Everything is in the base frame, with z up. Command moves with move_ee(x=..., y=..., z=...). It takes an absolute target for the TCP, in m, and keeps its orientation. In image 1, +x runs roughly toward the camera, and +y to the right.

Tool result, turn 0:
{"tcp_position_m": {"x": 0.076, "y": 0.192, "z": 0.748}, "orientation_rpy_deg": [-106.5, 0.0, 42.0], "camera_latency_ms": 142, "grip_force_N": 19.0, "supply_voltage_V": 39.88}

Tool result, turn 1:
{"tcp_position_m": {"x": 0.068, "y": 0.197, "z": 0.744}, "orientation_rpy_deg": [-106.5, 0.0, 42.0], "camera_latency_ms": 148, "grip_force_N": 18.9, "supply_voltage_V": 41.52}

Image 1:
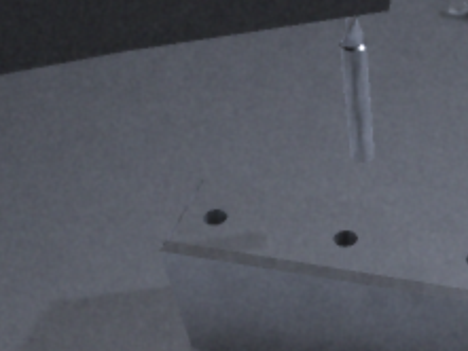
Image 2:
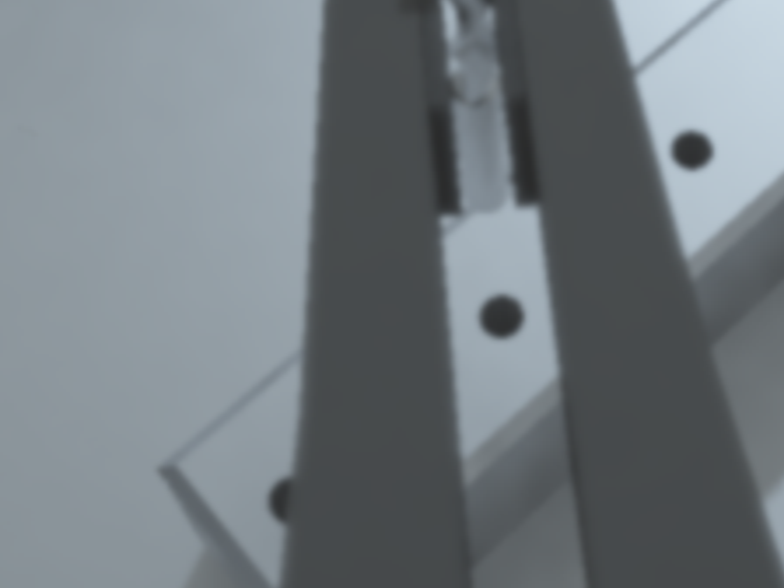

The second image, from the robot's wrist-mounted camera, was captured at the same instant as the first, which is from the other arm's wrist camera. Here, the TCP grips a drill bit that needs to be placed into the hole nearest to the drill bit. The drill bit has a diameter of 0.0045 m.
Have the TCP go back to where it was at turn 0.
move_ee(x=0.076, y=0.192, z=0.748)
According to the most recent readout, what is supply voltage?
41.52 V
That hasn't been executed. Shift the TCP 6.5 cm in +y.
move_ee(x=0.068, y=0.262, z=0.744)
